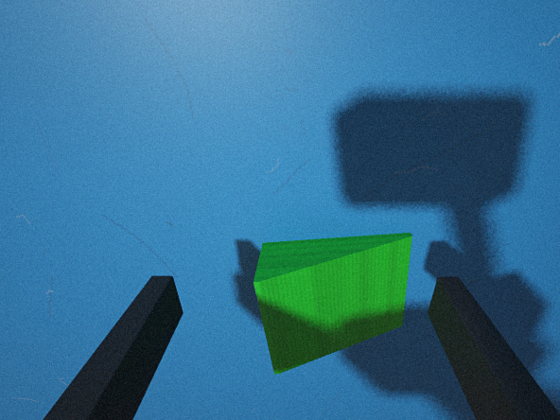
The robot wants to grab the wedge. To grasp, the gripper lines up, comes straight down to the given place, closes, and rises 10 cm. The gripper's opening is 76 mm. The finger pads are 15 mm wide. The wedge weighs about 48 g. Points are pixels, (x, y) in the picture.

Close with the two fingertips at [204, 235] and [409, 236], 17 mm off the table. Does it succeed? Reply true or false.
false
